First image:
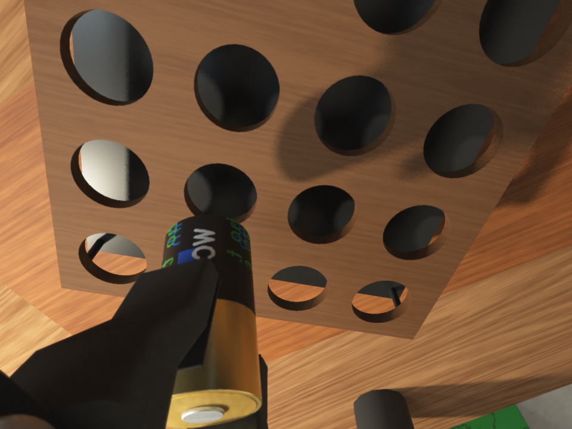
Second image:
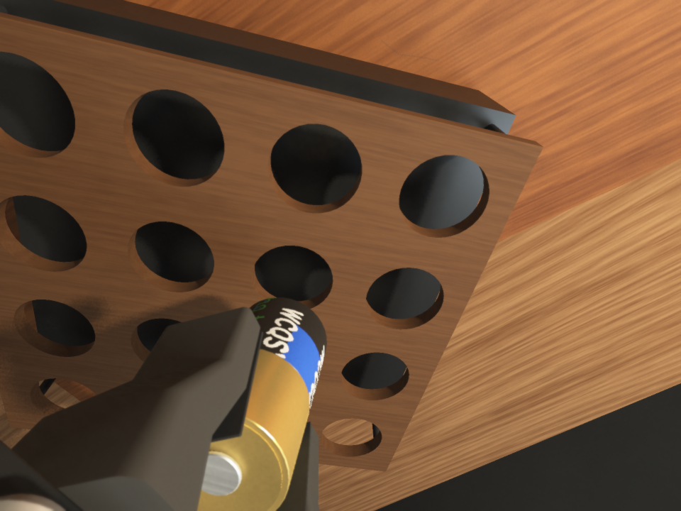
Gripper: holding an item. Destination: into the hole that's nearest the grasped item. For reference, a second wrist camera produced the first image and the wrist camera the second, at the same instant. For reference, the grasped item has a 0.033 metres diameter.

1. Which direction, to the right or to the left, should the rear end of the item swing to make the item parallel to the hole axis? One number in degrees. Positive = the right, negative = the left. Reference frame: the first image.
-11
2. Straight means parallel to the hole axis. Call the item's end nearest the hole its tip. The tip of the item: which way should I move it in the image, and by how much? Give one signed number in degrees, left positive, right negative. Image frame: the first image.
-11°
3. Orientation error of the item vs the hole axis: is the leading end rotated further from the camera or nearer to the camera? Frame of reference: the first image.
nearer
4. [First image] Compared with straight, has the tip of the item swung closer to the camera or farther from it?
closer
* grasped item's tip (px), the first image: [208, 242]
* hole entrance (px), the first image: [220, 196]
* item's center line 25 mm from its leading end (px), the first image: [206, 297]
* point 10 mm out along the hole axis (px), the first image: [217, 207]
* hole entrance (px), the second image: [292, 280]
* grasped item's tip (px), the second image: [282, 338]
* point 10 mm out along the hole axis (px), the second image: [290, 294]
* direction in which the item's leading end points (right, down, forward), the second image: [0.10, -0.28, 0.95]
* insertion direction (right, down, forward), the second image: [-0.02, -0.52, 0.86]
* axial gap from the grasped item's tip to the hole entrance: 36.8 mm
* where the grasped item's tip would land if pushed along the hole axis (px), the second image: [291, 279]
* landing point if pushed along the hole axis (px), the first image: [221, 197]
